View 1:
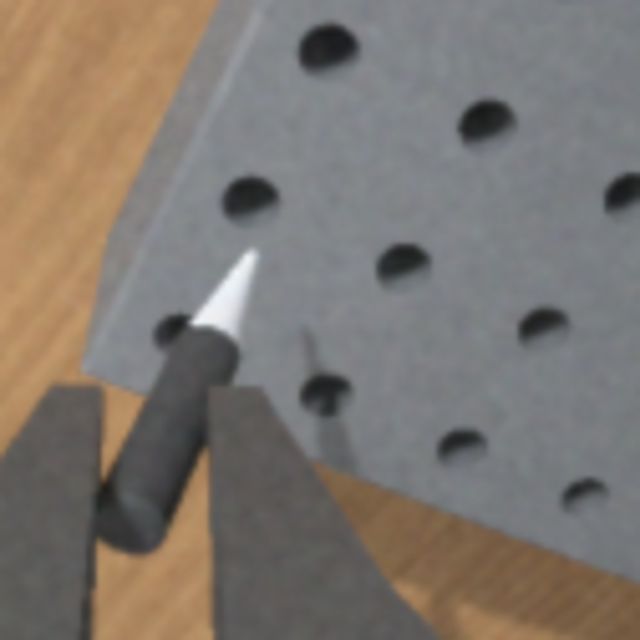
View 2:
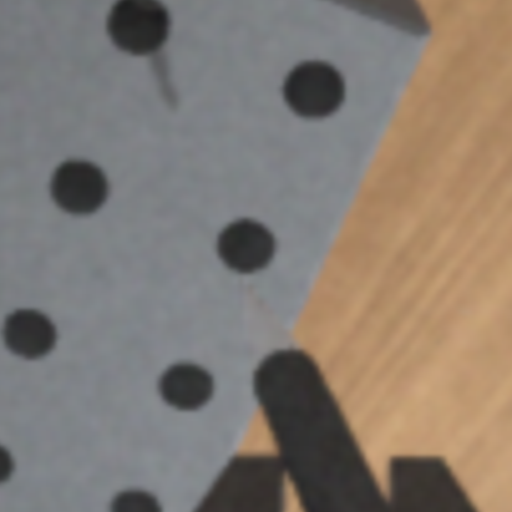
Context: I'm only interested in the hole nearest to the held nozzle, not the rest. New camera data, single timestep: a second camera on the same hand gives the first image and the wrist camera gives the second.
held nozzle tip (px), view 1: [253, 255]
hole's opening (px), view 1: [251, 203]
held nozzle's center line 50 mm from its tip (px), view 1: [162, 448]
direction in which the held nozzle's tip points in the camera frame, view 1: [0.27, -0.50, 0.82]
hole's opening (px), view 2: [246, 246]
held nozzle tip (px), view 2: [242, 282]
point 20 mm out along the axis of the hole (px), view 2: [243, 304]
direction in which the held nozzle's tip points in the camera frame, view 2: [-0.26, -0.51, 0.82]
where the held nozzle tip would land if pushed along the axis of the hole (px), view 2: [244, 239]
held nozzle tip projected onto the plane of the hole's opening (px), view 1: [252, 210]

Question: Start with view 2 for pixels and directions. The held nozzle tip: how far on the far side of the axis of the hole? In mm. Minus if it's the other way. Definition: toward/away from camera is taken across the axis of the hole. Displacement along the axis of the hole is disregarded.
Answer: -1.2

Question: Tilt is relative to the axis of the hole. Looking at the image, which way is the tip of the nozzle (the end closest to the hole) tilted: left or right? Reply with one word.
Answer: left

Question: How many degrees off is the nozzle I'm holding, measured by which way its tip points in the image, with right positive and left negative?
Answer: -12.5°
